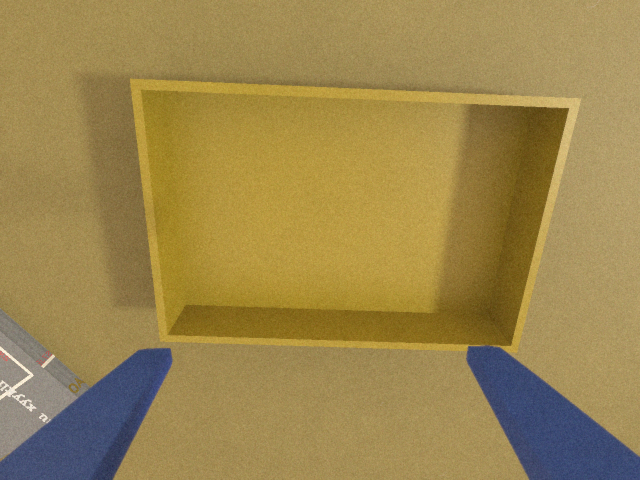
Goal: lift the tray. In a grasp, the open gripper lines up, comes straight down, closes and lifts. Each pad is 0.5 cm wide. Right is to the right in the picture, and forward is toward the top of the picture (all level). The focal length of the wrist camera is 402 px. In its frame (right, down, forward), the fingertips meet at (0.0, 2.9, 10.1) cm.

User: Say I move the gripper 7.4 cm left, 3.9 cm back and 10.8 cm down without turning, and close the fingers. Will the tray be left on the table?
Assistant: No.

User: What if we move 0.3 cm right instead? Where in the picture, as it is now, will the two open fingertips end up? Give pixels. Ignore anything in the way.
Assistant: (182, 354) and (477, 352)
